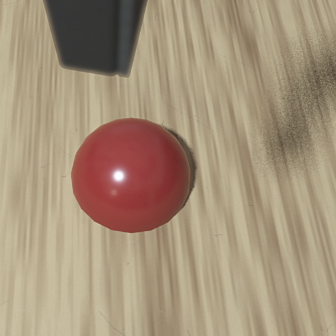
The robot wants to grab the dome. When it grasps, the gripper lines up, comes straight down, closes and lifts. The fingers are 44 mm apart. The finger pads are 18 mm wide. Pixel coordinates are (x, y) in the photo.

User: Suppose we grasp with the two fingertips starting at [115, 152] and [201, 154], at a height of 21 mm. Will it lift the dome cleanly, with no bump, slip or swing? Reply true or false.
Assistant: false
